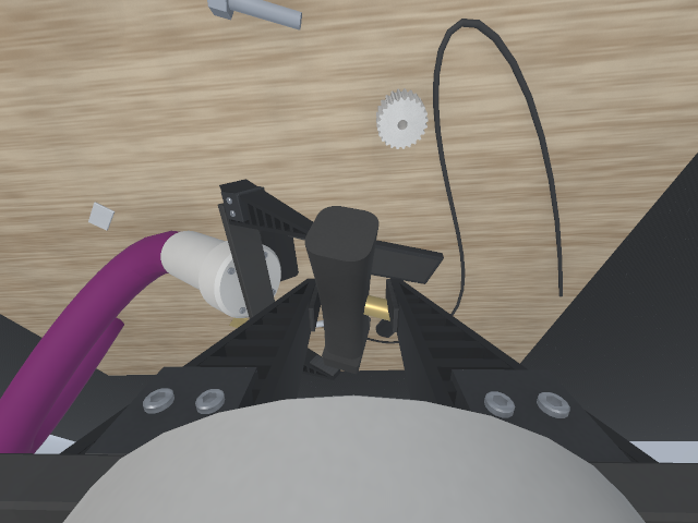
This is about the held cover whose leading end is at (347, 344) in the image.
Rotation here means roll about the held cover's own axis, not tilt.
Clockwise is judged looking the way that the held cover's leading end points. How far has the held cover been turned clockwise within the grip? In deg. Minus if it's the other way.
16
